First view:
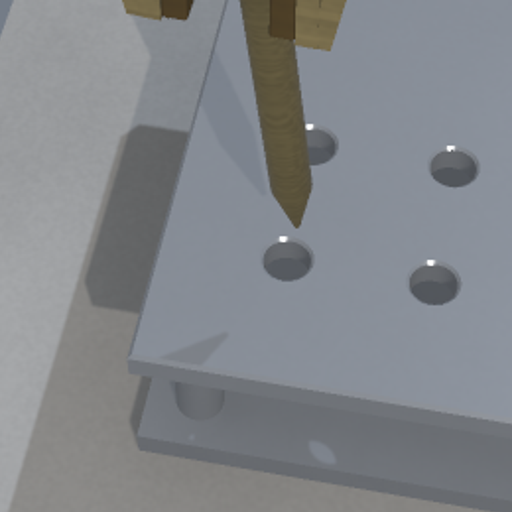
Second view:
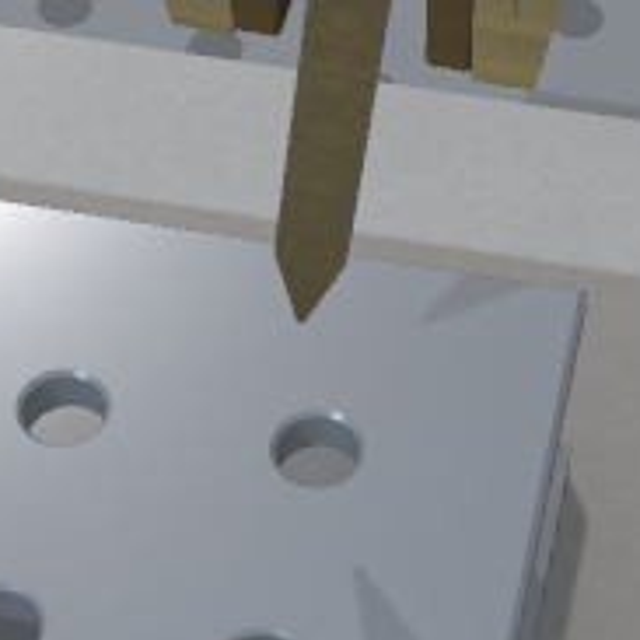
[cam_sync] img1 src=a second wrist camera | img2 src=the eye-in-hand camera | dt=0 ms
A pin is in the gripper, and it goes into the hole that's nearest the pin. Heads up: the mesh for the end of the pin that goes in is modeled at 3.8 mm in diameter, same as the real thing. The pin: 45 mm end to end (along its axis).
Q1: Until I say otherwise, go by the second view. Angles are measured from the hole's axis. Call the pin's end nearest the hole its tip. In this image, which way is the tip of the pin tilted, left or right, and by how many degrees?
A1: Left, 7 degrees
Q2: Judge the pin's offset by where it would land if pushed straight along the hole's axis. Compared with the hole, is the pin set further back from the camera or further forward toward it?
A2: Further back
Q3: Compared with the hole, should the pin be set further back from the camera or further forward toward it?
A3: Further forward
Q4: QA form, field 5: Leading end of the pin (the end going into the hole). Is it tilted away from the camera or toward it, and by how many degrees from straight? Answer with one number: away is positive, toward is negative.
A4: 2°
